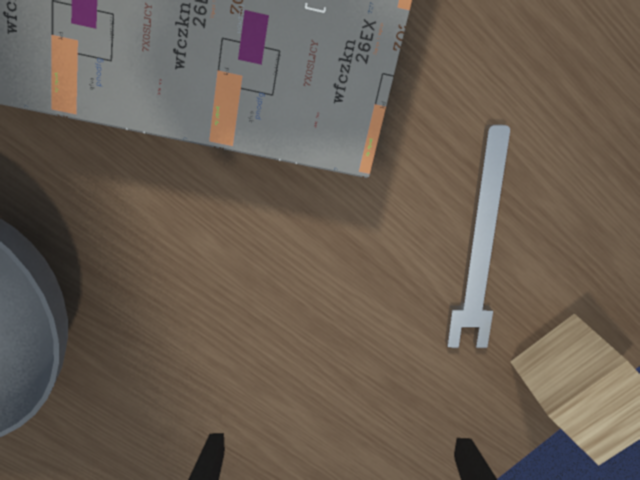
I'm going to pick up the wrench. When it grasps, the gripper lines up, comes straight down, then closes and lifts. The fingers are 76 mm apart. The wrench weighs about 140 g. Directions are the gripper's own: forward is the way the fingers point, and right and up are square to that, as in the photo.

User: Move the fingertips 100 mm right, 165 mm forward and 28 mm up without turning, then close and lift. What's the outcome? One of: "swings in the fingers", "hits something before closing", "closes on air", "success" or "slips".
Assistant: success

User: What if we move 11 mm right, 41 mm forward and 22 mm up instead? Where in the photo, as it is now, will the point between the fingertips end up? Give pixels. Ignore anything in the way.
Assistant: [365, 321]

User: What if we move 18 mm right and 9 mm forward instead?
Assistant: [390, 424]

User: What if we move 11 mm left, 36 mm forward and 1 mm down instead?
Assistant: [307, 377]

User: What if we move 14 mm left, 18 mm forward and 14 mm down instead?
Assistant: [299, 436]

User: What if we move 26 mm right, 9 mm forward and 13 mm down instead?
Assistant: [410, 455]

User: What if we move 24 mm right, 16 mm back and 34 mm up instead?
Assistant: [439, 392]
